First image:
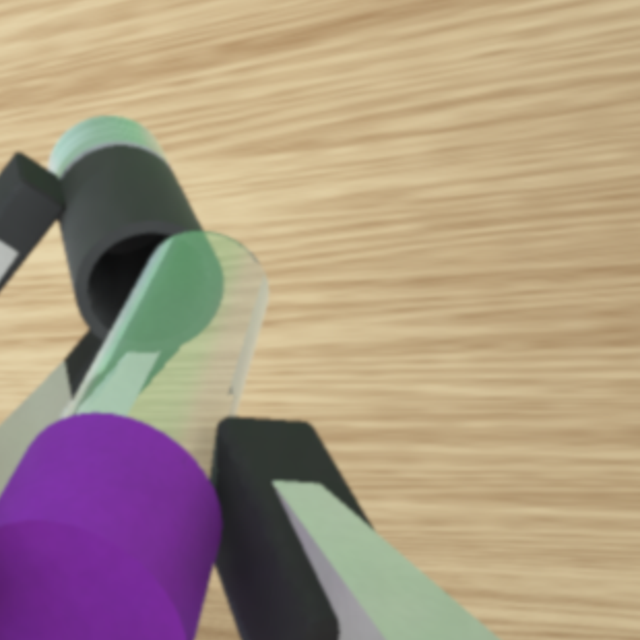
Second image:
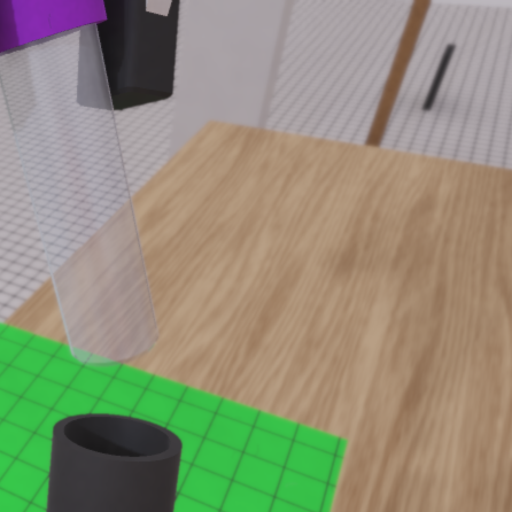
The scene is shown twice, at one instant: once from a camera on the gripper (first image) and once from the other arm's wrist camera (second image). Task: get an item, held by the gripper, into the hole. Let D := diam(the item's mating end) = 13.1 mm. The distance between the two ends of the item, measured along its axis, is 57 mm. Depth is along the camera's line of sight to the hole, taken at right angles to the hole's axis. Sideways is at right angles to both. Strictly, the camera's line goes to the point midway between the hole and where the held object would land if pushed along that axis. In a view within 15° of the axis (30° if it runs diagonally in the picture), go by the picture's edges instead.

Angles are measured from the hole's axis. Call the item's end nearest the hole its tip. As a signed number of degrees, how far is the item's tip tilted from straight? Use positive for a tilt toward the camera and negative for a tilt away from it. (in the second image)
-13.8°

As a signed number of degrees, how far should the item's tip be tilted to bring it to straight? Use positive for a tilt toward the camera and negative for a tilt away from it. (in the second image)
+13.8°

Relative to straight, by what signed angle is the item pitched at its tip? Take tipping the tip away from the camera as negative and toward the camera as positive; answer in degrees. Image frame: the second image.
-13.8°

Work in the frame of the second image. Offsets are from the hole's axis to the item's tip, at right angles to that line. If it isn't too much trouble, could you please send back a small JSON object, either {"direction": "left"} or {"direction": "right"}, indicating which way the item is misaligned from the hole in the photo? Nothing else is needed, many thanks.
{"direction": "left"}

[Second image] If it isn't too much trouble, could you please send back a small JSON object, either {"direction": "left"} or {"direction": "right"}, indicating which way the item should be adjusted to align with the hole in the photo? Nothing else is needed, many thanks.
{"direction": "right"}

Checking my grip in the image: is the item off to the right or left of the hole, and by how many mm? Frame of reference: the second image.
Left, 1.4 mm

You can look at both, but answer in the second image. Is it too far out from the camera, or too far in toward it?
Too far out from the camera, 7.6 mm.

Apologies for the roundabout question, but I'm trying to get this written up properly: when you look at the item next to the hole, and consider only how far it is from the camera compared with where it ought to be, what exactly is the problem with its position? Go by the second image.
It's too far from the camera

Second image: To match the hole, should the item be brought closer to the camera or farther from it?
Closer

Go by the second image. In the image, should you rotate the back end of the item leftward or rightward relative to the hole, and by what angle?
Rightward, 16.7°

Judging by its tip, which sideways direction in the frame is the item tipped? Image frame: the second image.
Right

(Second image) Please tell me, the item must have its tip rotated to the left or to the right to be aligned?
To the left.
